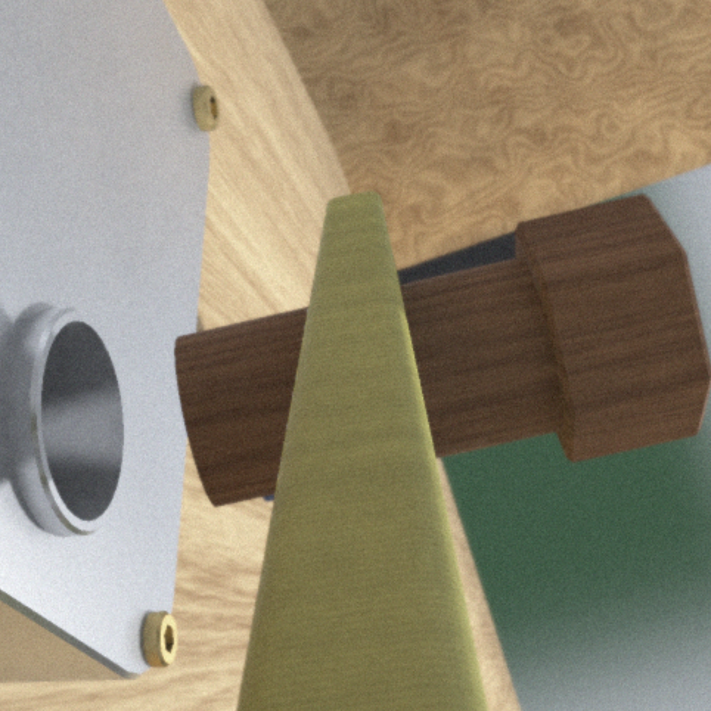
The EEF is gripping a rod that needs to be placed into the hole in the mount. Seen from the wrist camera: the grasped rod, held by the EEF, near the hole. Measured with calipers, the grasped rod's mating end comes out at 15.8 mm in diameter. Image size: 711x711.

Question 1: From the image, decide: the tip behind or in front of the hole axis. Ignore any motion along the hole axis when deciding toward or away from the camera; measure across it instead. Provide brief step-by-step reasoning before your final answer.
Tip at (198, 421), hole at (85, 420)
Gap along the axis ≈ 11.5 mm
Pushed straight in, it lands at (80, 430)
Its miss has a component of 5.5 px toward the viewer
Scale that way ≈ 4.4 px/mm
Offset = 5.5 / 4.4 = 1.2 mm
=> in front
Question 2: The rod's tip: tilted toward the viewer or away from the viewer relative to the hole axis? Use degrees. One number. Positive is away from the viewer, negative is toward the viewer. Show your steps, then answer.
If it were straight, the rod would be seen about 71° from end-on
It's seen about 82° from end-on
Its rear end leans 82 - 71 = 11° away from the viewer, so its tip points toward the viewer
=> -11
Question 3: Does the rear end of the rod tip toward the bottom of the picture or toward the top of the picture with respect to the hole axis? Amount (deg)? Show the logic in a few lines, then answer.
Tip at (198, 421)
30 mm back along its center line: (525, 347)
If it were straight, that would be at (533, 397)
The difference has a component of 51.2 px toward the top of the picture
At about 11.53 px/mm, that's 51.2 / 11.53 = 4.4 mm
Its rear end leans asin(4.4 / 30) = 8° that way, so its tip points toward the bottom of the picture
=> 8 degrees up
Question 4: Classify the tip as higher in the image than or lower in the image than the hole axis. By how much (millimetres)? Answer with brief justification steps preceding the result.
Tip at (198, 421), hole at (85, 420)
Gap along the axis ≈ 11.5 mm
Pushed straight in, it lands at (80, 430)
Its miss has a component of 9.2 px toward the bottom of the picture
Scale that way ≈ 10.78 px/mm
Offset = 9.2 / 10.78 = 0.9 mm
=> 0.9 mm lower
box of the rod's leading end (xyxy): [174, 337, 220, 507]
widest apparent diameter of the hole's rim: 200 px
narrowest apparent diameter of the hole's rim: 81 px
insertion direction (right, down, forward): [-0.96, 0.08, 0.25]
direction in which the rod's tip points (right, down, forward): [-0.97, 0.22, 0.07]
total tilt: 13 degrees
